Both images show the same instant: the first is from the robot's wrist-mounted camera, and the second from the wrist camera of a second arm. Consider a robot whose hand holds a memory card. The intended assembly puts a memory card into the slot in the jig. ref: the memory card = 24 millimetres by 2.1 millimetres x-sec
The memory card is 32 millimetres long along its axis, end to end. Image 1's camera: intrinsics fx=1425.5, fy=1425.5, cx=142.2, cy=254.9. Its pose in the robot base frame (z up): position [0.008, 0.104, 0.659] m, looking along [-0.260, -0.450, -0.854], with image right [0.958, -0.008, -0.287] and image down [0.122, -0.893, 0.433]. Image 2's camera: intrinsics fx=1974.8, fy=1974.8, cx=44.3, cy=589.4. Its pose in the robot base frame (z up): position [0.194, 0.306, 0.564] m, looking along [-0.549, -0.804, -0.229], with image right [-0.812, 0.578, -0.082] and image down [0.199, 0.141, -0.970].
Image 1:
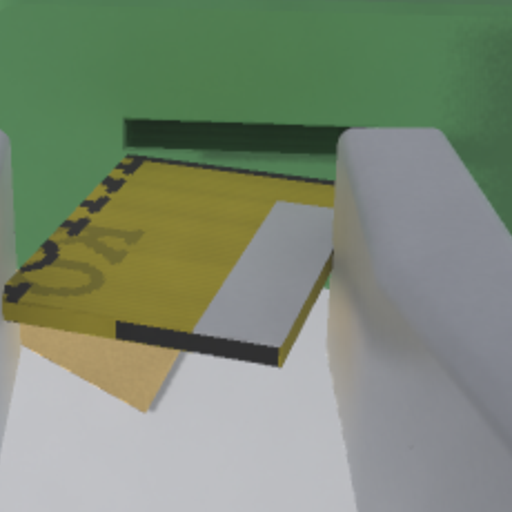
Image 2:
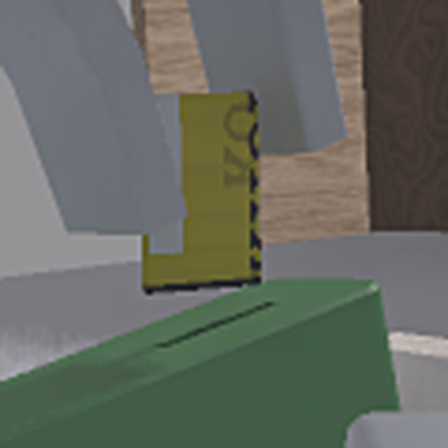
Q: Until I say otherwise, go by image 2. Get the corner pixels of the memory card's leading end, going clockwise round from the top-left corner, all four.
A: [142, 294], [253, 284], [261, 284], [150, 294]

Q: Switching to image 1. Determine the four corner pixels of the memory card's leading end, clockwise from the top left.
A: [128, 153], [367, 184], [365, 204], [128, 172]

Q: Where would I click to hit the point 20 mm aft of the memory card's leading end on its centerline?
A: [180, 266]

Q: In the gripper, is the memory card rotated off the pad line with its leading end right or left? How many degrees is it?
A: 18.4° right

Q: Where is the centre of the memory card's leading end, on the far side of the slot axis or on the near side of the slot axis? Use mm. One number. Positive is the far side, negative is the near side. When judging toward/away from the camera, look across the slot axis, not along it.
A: 1.7

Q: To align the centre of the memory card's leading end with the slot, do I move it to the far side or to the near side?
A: Near side

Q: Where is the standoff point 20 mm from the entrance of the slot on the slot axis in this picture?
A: [236, 223]

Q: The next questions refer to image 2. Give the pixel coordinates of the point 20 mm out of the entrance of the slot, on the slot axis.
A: [193, 207]

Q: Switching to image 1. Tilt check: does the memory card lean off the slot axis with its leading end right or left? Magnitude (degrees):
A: 12.6° right

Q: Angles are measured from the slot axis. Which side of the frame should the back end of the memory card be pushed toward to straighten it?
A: Right

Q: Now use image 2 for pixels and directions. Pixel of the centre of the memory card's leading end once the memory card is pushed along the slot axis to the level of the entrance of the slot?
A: [210, 324]

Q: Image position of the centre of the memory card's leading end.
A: [203, 289]

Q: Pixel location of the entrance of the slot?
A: [216, 324]

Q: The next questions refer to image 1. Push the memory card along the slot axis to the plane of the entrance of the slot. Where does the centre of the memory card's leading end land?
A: [247, 154]

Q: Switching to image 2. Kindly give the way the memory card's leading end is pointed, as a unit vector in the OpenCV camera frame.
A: [0.04, 0.98, 0.20]

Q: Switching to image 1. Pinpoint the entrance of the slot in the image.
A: [248, 138]

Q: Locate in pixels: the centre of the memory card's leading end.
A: [244, 178]

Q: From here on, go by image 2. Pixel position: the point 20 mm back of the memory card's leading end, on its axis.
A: [200, 167]
